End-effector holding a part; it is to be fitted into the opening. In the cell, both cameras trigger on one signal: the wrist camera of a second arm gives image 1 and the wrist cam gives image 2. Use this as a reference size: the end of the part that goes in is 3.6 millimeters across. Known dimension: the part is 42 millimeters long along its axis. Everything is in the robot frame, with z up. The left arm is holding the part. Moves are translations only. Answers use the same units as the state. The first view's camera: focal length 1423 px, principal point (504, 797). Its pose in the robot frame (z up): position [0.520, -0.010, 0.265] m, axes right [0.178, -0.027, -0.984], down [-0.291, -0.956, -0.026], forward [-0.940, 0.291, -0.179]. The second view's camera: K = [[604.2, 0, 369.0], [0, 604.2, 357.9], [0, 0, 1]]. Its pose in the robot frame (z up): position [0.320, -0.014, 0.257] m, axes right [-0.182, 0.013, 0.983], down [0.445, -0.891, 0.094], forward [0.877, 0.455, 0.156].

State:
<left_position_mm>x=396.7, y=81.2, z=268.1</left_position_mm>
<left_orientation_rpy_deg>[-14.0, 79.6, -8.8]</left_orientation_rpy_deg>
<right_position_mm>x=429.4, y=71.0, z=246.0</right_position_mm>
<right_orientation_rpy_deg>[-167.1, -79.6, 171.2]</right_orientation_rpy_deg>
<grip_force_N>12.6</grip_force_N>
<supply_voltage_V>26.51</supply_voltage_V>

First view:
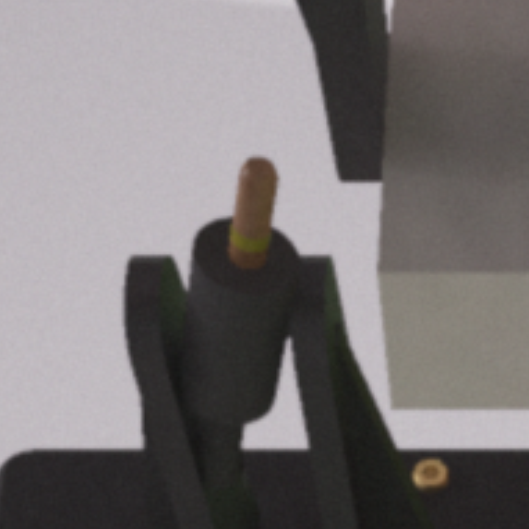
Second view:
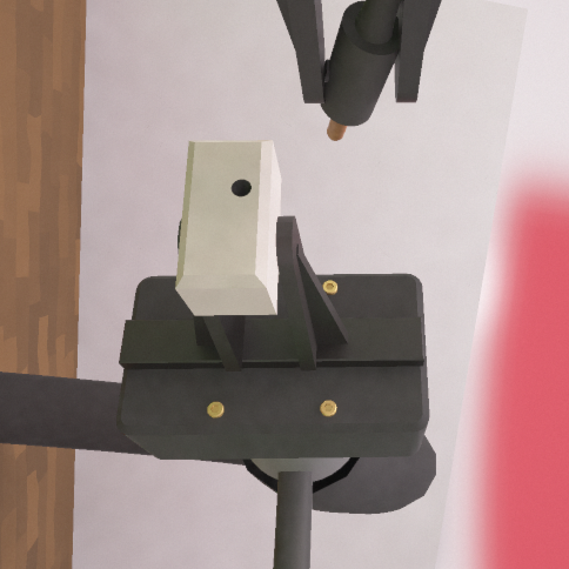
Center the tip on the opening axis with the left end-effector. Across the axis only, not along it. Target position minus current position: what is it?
x=5.1, y=-11.3, z=-18.0
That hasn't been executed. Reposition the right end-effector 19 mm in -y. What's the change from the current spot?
x=0.0, y=-19.0, z=0.0
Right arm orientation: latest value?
[-167.1, -79.6, 171.2]
